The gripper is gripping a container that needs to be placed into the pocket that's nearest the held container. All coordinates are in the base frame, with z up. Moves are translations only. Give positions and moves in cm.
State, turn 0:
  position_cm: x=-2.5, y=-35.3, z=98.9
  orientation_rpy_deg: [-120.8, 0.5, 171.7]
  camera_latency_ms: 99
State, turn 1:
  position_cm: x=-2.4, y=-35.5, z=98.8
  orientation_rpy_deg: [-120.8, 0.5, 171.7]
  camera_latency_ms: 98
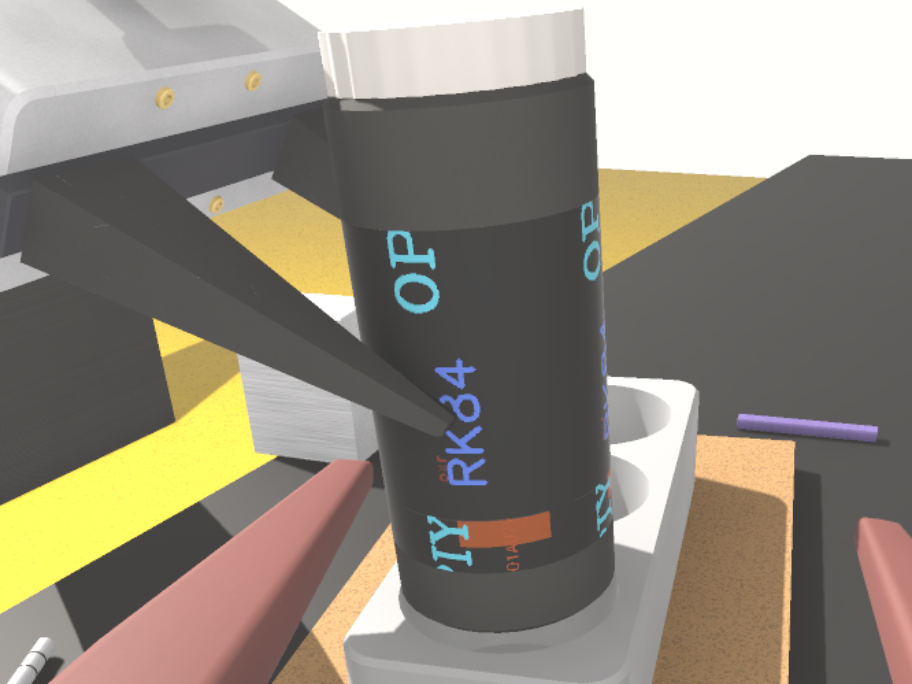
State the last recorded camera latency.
98 ms

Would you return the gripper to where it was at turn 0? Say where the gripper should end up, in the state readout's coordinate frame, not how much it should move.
x=-2.5, y=-35.3, z=98.9

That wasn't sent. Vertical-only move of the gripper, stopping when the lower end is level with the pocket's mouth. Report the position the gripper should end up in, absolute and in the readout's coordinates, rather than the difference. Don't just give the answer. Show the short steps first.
Now at x=-2.4, y=-35.5, z=98.8
Move by x=0.0, y=0.0, z=-0.3
x: -2.4 + 0.0 = -2.4
y: -35.5 + 0.0 = -35.5
z: 98.8 - 0.3 = 98.5
Final answer: x=-2.4, y=-35.5, z=98.5
